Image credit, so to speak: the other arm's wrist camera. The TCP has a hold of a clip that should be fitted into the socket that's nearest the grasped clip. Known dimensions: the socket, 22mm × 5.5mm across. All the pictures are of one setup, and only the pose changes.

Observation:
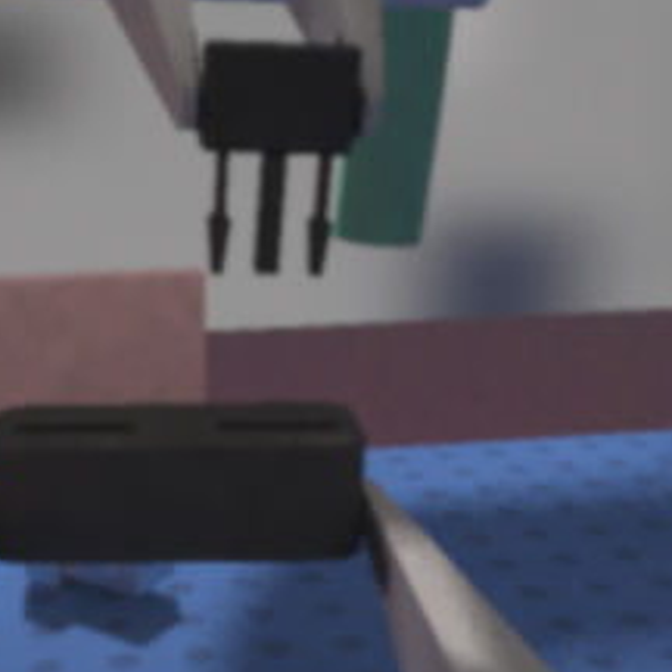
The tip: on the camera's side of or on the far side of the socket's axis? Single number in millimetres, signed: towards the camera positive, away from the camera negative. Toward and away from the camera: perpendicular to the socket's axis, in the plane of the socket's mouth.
-1

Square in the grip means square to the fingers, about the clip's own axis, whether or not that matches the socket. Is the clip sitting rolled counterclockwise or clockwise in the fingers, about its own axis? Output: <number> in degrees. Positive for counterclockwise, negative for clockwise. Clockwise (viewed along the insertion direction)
0

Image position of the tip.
[265, 273]

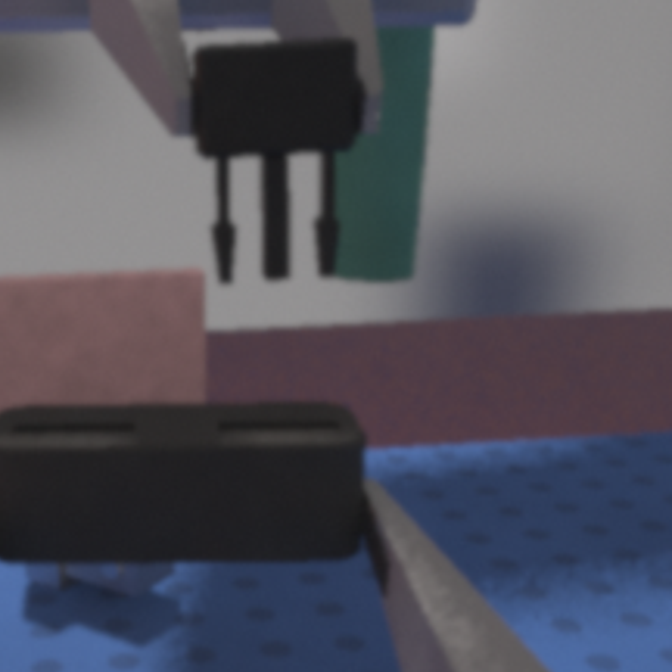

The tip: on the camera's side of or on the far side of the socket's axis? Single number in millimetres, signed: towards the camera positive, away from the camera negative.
4

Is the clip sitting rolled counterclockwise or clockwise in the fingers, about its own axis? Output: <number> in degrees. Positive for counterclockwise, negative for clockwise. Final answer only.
0

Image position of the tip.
[275, 278]

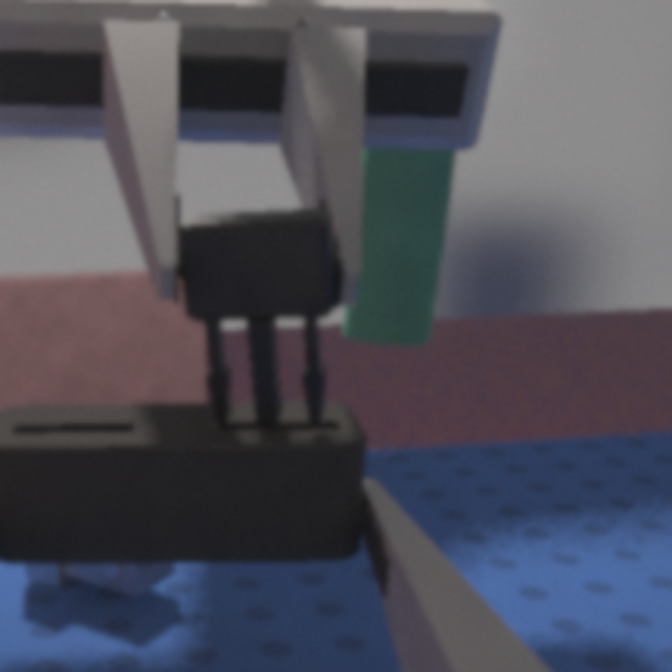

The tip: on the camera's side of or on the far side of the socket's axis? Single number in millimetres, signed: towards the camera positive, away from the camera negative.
1

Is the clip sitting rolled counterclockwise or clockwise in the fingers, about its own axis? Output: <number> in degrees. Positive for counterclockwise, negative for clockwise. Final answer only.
-15

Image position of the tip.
[269, 418]
